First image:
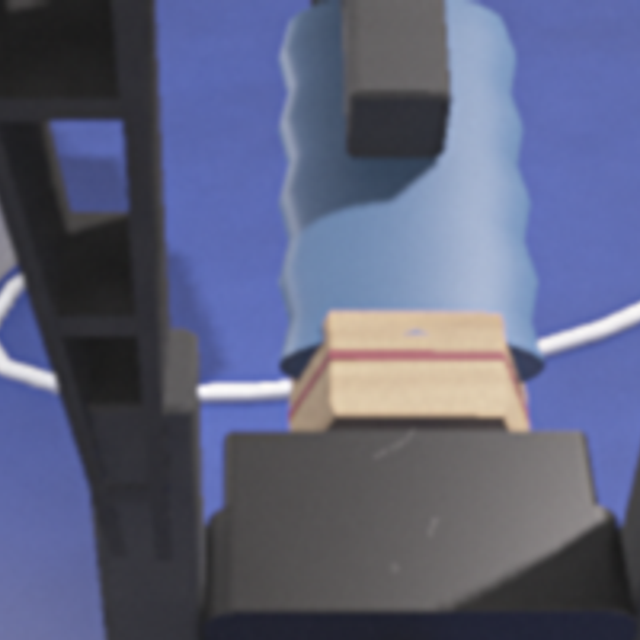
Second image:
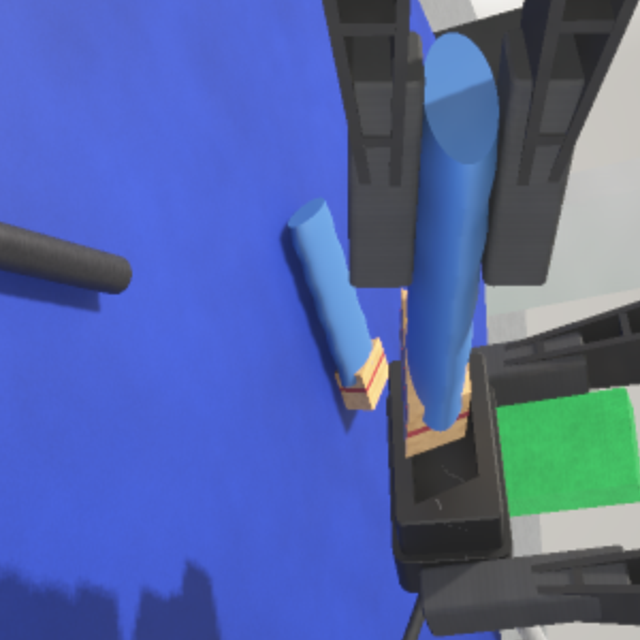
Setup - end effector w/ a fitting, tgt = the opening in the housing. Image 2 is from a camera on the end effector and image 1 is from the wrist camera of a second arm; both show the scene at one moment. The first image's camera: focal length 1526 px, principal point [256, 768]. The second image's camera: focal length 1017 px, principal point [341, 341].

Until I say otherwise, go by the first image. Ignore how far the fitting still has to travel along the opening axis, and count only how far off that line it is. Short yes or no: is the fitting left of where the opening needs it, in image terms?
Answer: No

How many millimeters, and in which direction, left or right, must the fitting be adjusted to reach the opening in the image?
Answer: 2 mm, left

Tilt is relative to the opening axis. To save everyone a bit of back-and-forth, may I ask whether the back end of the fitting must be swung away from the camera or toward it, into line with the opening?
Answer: Away

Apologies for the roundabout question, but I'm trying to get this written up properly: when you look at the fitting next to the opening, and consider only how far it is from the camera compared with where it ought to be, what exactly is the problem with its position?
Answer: It's too far from the camera
